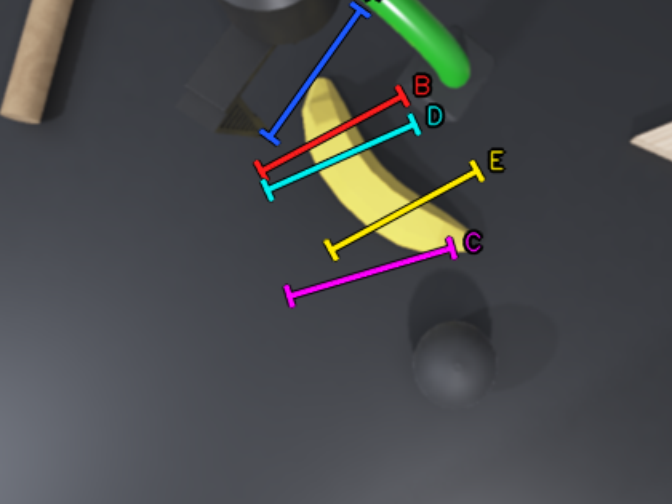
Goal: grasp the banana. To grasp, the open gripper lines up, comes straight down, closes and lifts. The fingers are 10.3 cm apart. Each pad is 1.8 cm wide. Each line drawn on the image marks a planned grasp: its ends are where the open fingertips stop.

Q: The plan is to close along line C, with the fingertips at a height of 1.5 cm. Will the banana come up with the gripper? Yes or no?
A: No
